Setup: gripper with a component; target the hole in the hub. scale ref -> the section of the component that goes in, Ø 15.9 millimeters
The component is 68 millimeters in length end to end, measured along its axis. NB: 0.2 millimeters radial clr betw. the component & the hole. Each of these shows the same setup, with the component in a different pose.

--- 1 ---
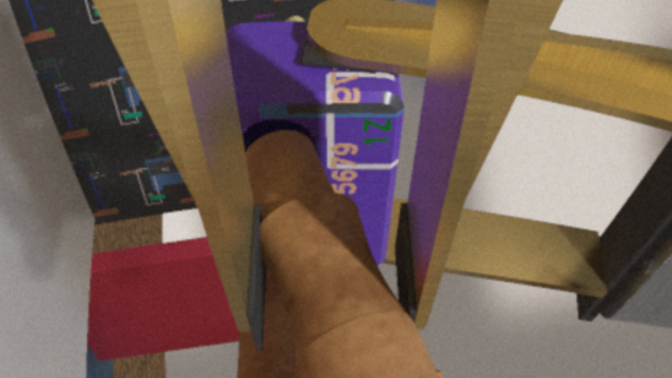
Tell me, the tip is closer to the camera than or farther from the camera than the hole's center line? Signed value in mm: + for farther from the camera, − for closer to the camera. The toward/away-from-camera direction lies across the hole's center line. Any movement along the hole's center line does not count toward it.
0.0
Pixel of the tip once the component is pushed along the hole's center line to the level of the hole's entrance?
(277, 146)

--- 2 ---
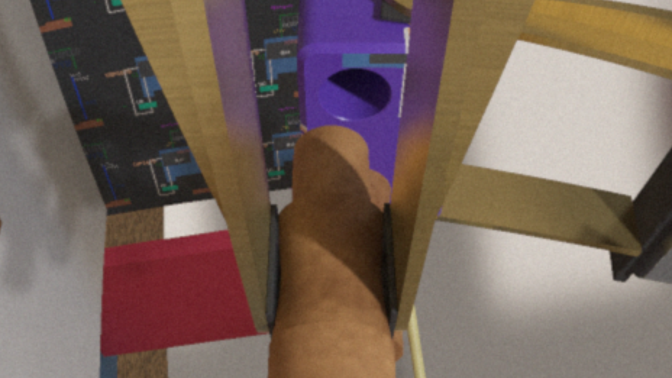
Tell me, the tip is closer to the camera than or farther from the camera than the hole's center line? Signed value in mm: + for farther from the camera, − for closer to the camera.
0.7
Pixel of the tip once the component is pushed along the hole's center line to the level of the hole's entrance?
(330, 98)

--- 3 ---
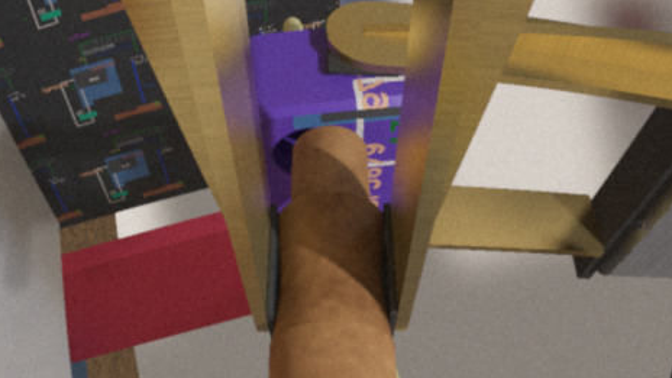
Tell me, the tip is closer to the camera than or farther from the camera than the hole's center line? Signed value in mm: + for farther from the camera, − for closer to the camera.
-4.8
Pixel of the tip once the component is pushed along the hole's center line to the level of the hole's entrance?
(327, 136)
